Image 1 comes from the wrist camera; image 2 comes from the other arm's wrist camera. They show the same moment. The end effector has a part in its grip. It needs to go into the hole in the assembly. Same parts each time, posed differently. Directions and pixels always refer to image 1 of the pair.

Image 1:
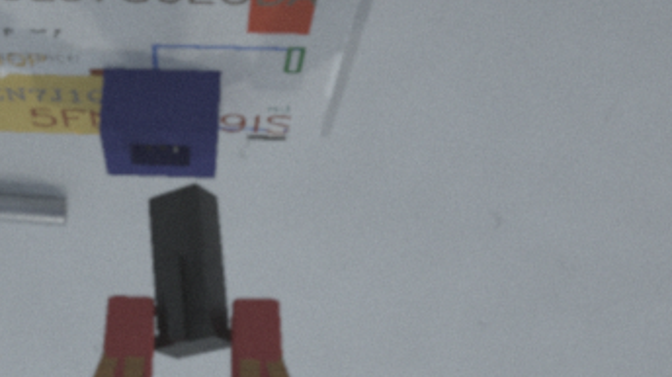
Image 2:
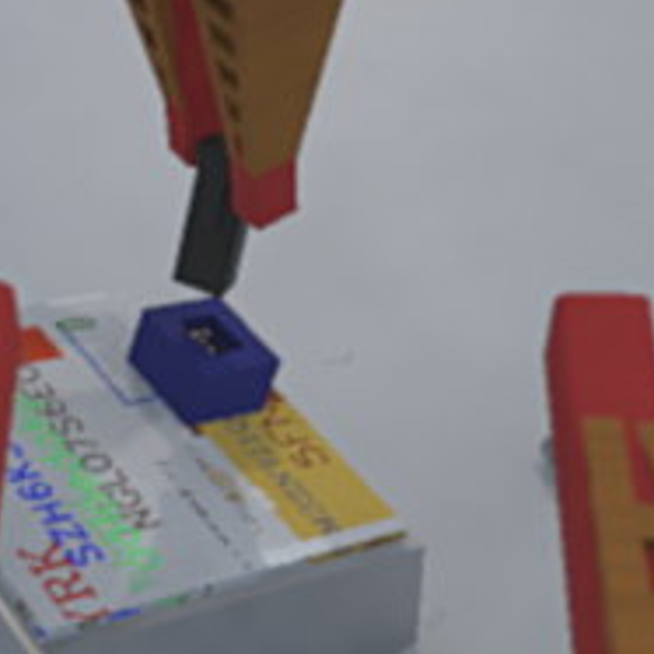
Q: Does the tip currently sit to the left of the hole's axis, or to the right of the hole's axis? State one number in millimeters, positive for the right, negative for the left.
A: 4
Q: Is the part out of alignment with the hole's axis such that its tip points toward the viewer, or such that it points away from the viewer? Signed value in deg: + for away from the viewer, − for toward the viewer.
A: 0
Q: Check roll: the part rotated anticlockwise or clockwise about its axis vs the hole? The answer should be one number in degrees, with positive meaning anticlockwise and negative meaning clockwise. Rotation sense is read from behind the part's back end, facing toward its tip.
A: 31
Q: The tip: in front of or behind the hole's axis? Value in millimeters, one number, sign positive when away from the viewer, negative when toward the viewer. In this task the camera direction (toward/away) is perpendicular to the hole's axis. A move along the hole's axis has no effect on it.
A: -2
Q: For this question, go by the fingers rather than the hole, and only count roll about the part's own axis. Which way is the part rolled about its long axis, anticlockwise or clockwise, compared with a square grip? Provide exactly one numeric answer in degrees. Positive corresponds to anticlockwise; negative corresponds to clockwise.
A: 31
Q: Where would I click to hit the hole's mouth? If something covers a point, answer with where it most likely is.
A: (159, 155)
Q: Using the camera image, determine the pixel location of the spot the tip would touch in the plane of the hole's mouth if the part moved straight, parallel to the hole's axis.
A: (184, 151)
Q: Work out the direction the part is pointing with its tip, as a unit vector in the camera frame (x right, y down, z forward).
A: [-0.06, -0.95, 0.30]
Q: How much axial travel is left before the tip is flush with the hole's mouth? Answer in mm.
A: 7 mm

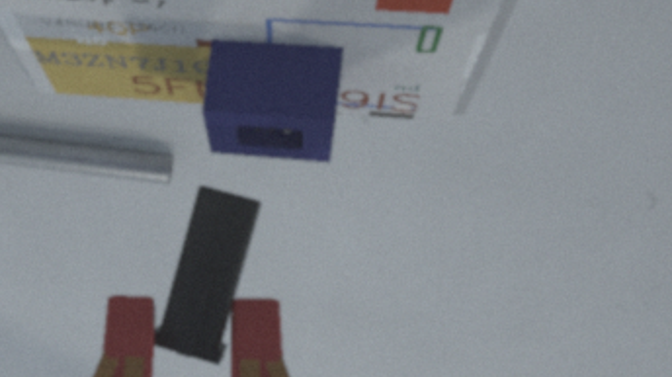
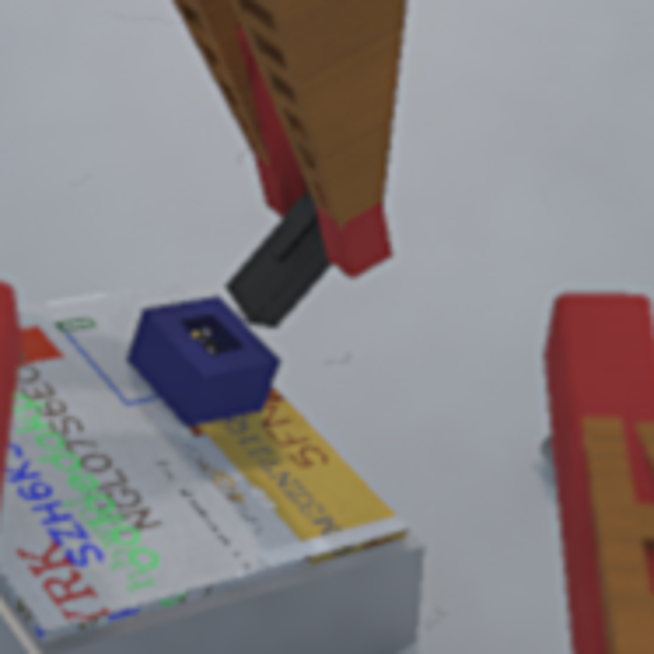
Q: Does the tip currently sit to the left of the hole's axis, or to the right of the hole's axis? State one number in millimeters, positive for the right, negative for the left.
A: -4
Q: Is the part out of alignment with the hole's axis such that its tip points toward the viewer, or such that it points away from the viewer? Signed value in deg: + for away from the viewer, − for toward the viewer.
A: -18
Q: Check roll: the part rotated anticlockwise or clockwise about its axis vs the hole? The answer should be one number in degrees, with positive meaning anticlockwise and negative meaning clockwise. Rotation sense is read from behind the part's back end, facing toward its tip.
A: -2
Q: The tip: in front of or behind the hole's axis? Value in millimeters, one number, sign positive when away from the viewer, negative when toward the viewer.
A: 2
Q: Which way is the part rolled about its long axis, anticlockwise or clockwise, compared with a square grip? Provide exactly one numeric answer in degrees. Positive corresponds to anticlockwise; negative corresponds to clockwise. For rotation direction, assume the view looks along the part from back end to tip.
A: 8
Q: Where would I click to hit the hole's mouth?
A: (268, 137)
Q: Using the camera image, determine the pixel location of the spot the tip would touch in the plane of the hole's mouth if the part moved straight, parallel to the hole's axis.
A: (238, 139)
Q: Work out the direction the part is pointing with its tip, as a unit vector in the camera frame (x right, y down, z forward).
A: [0.26, -0.96, -0.15]
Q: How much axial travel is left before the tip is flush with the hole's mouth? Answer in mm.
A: 8 mm
